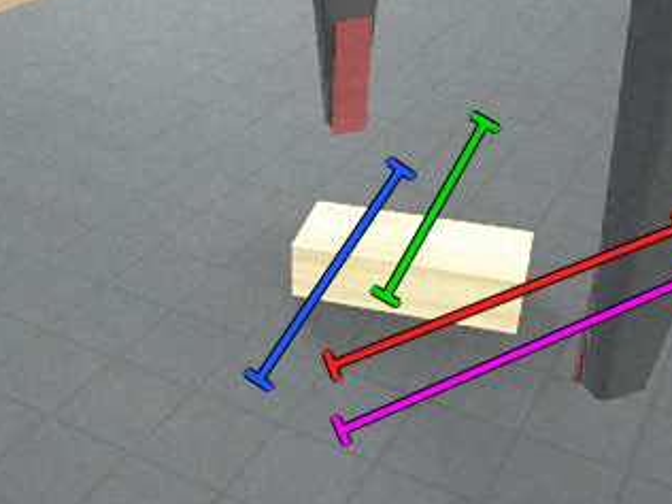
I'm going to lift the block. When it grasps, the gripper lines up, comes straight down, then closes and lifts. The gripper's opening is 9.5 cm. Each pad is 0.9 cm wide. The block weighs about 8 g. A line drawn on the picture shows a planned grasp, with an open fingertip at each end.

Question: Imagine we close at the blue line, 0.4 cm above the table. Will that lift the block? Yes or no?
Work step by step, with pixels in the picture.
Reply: Open fingertips: [258, 380] and [401, 168]
Way in: clear.
The fingers overlap it by 0.9 cm from their tips.
Width at the pads: 2.0 cm
Once gripped, the pads press on it head-on.
Weight: about 8 g
Center of mass: [411, 263], 1.7 cm horizontally from the middle of where it's gripped
The pads can hold that.
Answer: Yes
